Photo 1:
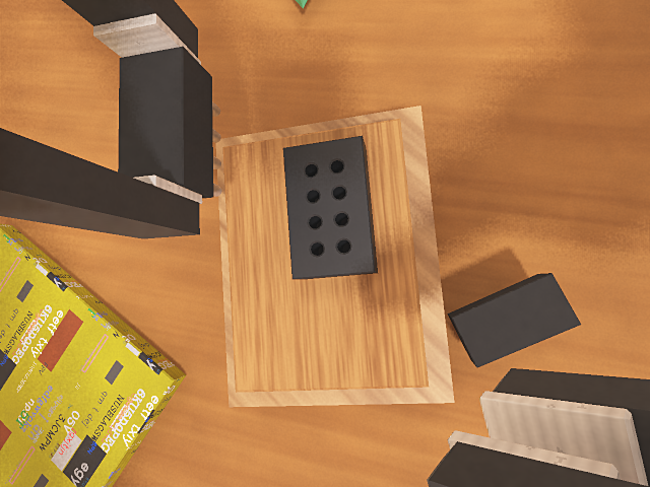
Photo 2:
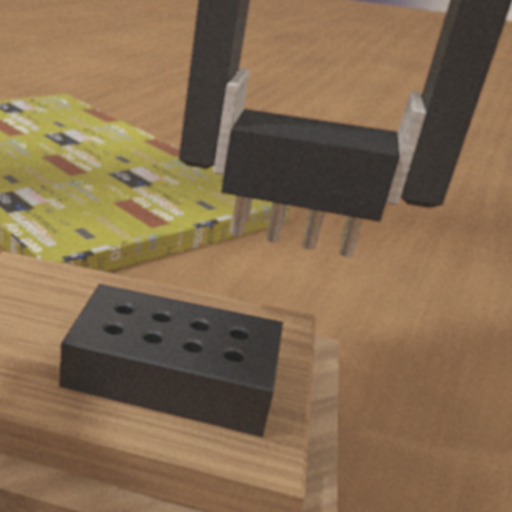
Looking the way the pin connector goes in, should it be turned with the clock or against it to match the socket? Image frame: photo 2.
Against it
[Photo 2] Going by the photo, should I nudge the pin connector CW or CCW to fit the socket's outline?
Nudge it 2.1° CCW.
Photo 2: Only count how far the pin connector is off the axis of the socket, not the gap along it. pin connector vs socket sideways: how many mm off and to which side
20.0 mm, right
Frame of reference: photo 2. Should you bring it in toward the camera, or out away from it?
In toward the camera
